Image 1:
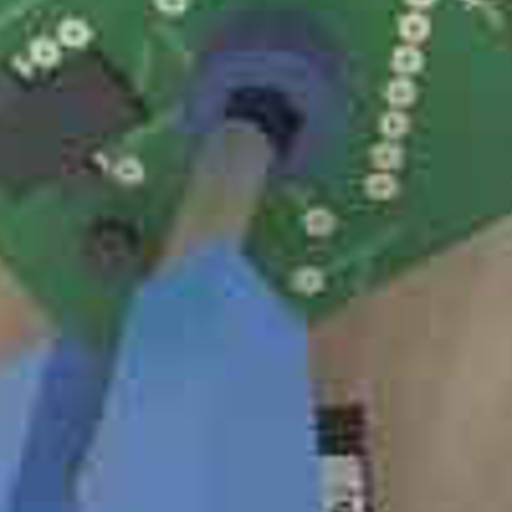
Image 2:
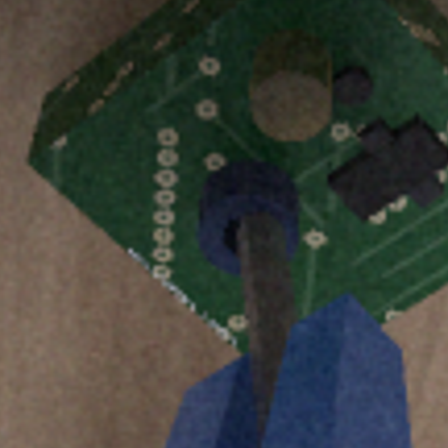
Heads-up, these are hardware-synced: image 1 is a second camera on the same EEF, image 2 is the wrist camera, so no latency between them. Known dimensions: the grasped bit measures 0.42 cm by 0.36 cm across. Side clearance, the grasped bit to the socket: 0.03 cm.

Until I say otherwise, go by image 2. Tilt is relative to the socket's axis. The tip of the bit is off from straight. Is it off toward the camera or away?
away
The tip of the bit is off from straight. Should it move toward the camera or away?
toward
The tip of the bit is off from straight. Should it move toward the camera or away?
toward
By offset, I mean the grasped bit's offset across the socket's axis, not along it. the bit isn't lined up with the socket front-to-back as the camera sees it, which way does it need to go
back, away from the camera
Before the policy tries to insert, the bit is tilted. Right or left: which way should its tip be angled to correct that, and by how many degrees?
Right, 5 degrees
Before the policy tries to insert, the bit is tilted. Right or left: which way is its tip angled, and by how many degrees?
Left, 5 degrees
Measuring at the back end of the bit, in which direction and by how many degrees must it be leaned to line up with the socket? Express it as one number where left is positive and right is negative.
+5°
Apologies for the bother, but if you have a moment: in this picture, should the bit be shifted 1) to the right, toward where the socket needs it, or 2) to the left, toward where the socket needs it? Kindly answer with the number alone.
2
